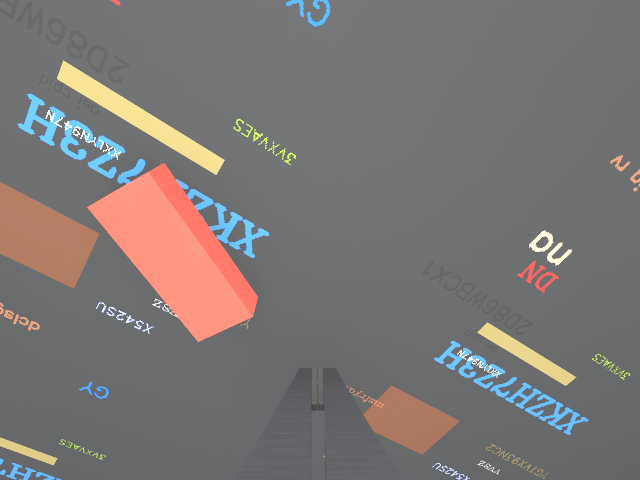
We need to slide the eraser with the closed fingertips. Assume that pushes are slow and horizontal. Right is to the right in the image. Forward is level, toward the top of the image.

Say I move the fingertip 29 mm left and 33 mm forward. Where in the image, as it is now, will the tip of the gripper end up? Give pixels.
(231, 297)

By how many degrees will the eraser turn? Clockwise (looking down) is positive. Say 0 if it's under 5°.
0

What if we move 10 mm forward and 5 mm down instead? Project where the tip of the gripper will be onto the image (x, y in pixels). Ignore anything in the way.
(317, 340)
